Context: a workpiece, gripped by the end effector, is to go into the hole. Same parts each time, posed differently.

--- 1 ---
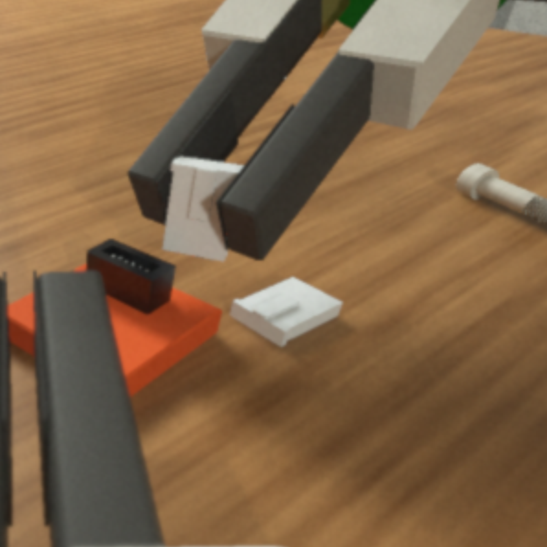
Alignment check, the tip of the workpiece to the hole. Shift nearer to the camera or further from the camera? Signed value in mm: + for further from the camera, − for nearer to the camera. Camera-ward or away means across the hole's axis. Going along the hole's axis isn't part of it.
-6
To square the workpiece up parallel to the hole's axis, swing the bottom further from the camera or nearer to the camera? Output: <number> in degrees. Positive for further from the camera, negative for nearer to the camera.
0
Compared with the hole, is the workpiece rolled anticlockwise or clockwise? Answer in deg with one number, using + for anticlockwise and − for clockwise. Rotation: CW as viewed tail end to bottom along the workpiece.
20
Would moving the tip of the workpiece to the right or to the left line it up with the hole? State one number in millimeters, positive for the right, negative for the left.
-18
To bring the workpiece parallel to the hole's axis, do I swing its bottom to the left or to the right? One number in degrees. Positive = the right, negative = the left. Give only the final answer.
0
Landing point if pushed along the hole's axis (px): (194, 255)

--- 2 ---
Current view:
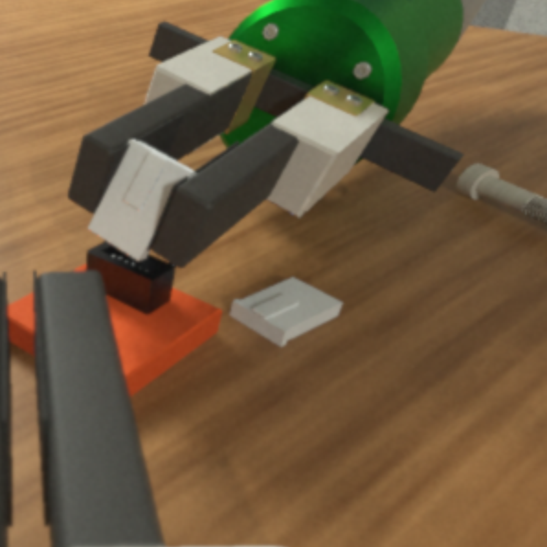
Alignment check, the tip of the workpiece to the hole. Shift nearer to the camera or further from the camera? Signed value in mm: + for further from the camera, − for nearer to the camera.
5
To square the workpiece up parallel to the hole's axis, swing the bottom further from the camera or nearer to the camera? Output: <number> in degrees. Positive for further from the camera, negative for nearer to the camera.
13
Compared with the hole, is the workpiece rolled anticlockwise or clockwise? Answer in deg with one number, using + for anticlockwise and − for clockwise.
9
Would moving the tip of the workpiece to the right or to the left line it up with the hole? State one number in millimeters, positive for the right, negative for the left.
5
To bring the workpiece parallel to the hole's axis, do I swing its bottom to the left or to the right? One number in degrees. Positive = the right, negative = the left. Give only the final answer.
23
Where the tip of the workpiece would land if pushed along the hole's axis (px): (113, 266)

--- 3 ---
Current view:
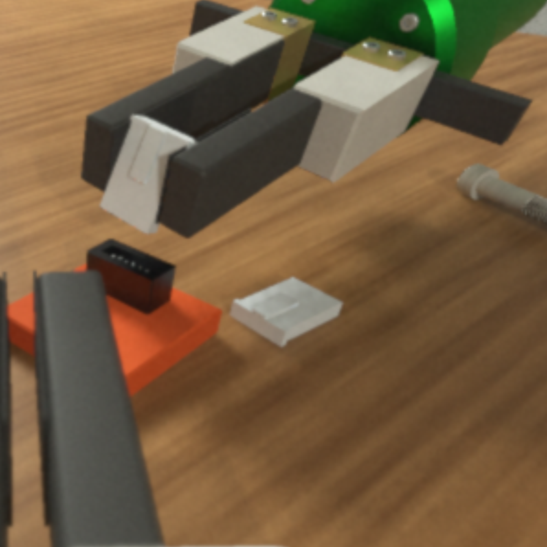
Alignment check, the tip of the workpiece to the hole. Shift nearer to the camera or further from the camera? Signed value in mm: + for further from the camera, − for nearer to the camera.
-2
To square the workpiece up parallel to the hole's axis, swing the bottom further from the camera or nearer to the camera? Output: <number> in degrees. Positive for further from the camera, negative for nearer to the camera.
9
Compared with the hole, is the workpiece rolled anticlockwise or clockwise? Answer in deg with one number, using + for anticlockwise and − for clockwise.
0
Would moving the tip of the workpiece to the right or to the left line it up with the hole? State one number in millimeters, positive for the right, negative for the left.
2
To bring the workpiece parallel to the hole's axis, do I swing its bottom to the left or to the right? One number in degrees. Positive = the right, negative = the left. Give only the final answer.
16
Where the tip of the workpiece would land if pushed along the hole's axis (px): (123, 254)

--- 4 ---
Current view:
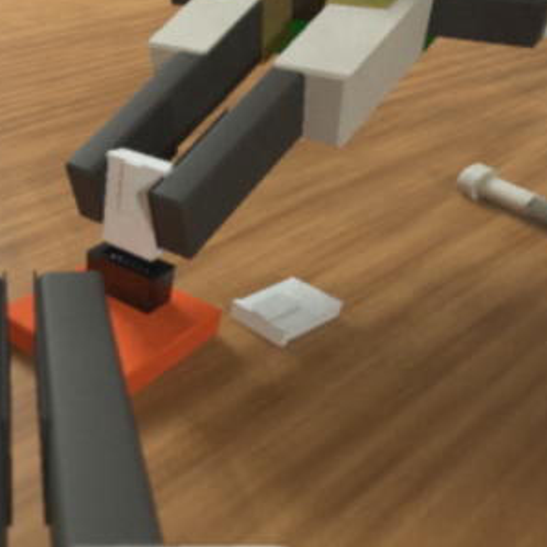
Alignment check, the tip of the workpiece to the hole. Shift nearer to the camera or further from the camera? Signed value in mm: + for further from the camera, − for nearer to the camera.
0
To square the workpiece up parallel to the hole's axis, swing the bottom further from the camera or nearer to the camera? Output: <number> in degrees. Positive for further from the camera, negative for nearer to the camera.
0
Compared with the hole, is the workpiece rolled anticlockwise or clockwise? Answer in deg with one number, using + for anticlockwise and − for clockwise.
0
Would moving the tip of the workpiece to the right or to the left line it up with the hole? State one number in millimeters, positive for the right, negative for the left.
0
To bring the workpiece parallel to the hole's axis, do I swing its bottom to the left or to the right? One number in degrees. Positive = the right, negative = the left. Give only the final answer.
0
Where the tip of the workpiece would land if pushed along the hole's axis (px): (130, 258)

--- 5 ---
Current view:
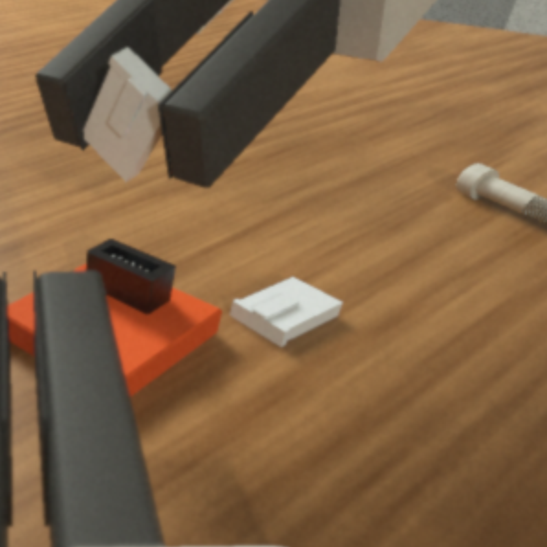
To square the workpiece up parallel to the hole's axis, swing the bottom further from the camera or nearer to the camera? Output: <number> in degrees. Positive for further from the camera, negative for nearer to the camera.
-28
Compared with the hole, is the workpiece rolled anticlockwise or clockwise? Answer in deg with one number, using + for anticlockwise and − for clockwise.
0
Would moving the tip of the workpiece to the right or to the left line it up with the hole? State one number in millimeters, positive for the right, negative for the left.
8
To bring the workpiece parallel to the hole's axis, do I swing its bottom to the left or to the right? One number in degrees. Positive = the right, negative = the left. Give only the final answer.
17
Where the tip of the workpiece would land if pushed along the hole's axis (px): (101, 259)

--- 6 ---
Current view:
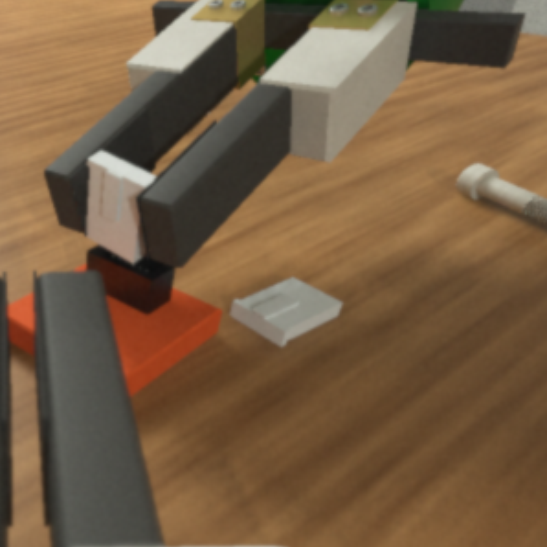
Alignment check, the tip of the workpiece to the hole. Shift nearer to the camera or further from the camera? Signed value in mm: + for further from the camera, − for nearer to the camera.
-1
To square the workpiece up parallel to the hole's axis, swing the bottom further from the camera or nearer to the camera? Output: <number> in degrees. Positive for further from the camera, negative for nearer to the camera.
-12
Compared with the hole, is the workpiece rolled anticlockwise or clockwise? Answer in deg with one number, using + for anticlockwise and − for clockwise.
0
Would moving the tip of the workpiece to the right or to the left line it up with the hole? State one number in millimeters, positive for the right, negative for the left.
5
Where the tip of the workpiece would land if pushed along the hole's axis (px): (113, 256)

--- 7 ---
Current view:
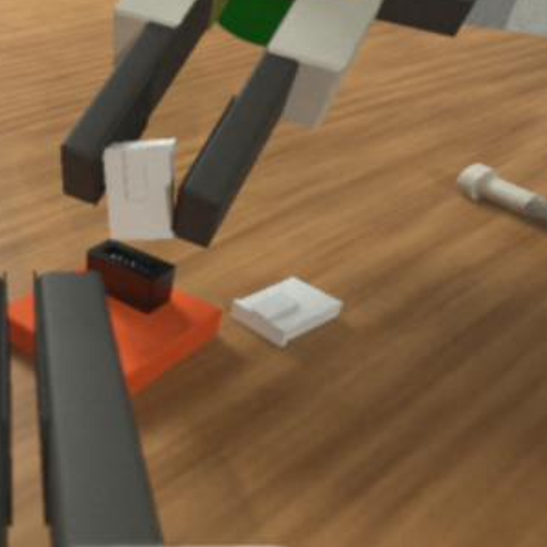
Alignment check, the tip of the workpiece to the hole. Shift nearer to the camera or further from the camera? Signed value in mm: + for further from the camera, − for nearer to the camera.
-2
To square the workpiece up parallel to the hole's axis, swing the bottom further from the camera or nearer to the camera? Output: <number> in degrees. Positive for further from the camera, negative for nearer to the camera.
6
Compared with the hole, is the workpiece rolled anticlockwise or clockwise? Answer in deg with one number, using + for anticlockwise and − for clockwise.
25
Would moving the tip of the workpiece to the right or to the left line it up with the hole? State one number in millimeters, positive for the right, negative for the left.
-3
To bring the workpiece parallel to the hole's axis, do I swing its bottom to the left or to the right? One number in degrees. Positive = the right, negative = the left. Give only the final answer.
-9
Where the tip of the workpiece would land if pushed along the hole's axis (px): (140, 255)

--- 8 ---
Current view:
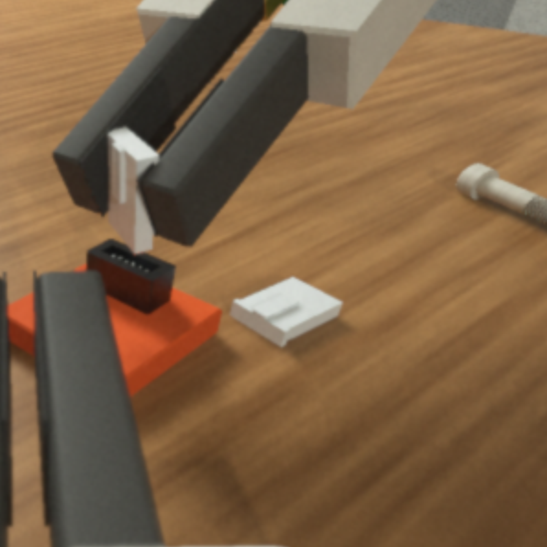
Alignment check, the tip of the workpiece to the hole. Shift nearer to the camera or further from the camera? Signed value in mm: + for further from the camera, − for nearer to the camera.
9
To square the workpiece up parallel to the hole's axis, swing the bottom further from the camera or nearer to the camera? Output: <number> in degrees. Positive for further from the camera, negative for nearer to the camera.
-4
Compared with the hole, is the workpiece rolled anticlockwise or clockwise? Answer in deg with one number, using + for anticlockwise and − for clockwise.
-28
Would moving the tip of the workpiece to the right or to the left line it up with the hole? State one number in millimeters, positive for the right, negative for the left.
1
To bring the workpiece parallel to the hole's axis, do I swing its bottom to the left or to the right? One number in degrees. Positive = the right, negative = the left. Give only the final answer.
-4
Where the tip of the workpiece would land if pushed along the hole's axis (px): (125, 272)
